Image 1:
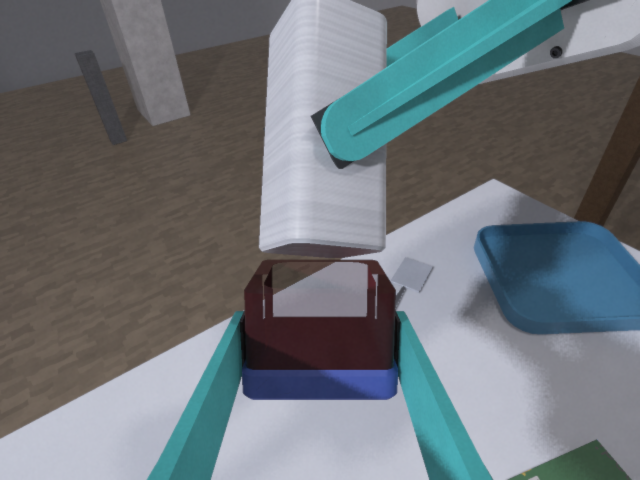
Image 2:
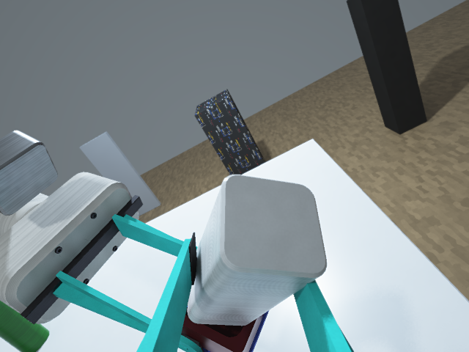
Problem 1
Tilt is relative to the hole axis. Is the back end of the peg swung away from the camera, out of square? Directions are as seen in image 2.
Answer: No

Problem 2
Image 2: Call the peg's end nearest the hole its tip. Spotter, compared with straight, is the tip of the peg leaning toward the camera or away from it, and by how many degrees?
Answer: Away from the camera, 12°

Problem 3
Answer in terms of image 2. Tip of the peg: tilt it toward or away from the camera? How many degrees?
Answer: Toward, 12°

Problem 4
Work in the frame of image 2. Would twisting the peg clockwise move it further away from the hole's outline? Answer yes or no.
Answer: No

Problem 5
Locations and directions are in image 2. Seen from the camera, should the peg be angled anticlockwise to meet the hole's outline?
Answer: No

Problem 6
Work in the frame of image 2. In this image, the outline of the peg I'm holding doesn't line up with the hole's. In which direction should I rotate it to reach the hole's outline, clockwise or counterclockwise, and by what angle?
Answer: Clockwise, 27°.

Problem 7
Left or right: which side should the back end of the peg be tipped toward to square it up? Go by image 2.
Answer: Left

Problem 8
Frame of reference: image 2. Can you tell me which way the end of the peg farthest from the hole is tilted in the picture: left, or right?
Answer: Right
